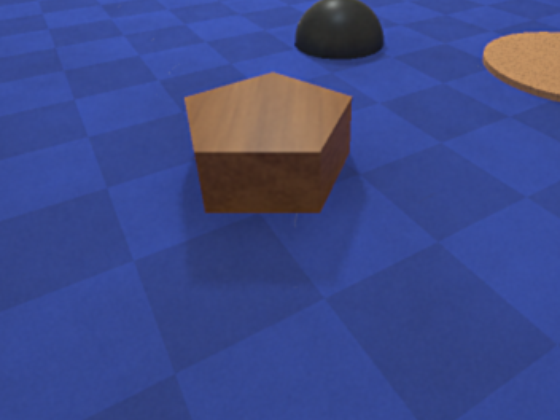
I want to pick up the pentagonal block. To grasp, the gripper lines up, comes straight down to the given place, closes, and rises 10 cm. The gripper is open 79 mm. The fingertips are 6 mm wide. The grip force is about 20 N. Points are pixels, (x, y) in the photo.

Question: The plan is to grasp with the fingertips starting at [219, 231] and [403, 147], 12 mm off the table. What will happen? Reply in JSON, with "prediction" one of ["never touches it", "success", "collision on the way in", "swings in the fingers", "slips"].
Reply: {"prediction": "slips"}
